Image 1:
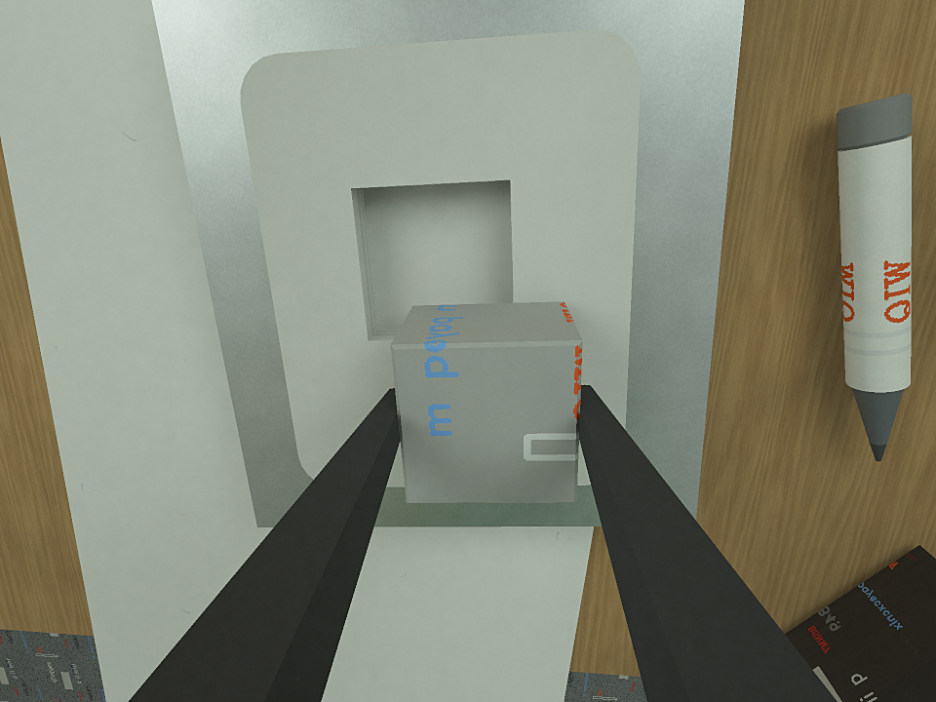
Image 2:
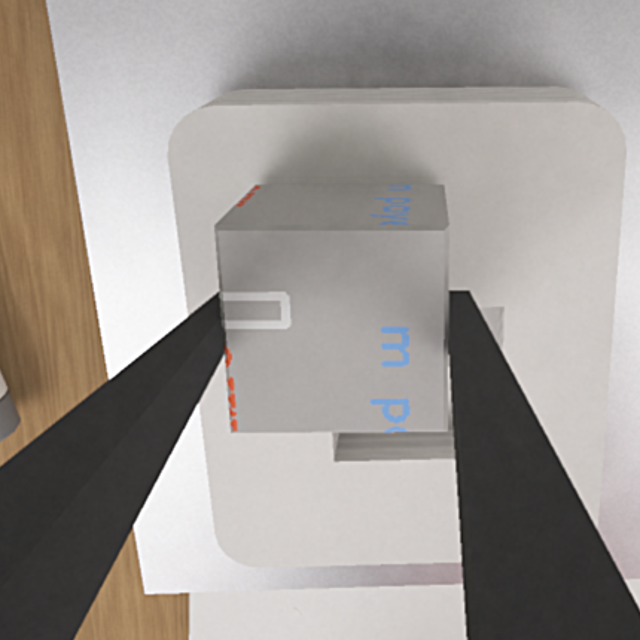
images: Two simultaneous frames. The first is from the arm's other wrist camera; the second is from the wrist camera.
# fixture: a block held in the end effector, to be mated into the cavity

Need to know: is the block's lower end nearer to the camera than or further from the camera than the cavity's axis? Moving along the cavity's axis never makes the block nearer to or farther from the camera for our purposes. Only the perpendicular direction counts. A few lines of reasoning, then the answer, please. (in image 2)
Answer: Leading end at (353, 271), cavity at (416, 386)
Gap along the axis ≈ 1.3 mm
Pushed straight in, it lands at (353, 269)
Its miss has a component of 111.9 px nearer to the camera
Scale that way ≈ 3.96 px/mm
Offset = 111.9 / 3.96 = 28.3 mm
Answer: nearer
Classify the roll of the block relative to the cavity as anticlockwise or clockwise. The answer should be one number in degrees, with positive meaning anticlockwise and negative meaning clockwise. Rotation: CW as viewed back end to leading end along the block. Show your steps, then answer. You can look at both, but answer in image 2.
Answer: Across its leading end, its midline runs from (266, 272) to (440, 271)
Matched to the cavity, that would run from (266, 273) to (440, 270)
So it's rolled about 1° clockwise
Answer: -1
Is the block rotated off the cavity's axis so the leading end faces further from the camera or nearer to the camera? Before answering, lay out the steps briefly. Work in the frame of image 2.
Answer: Leading end at (353, 271)
30 mm back along its center line: (336, 329)
If it were straight, that would be at (338, 337)
The difference has a component of 7.6 px nearer to the camera
At about 5.04 px/mm, that's 7.6 / 5.04 = 1.5 mm
Its back end leans asin(1.5 / 30) = 3° that way, so its leading end points further from the camera
Answer: further
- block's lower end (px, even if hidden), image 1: (490, 372)
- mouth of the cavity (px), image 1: (435, 264)
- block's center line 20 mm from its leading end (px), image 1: (489, 404)
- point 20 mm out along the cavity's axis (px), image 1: (424, 277)
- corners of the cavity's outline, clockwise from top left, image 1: (350, 188), (510, 179), (514, 336), (368, 341)
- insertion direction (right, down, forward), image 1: [0.06, -0.30, 0.95]
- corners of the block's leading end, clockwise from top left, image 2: (261, 187), (440, 187), (439, 350), (271, 351)
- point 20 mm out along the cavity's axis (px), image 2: (415, 439)
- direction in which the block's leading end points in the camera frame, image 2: [-0.02, -0.25, 0.97]
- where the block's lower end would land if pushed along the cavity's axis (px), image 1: (490, 370)
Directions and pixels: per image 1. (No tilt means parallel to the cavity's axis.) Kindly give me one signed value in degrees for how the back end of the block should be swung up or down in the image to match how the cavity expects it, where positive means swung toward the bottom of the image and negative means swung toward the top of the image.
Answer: -3°
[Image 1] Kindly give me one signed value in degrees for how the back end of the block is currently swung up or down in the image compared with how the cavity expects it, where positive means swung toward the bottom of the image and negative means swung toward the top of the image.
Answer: +3°
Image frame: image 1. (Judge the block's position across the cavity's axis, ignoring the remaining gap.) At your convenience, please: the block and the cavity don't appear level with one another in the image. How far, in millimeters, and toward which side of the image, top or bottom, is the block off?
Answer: Toward the bottom, 29.2 mm
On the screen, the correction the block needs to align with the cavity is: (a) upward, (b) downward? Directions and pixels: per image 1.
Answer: (a) upward
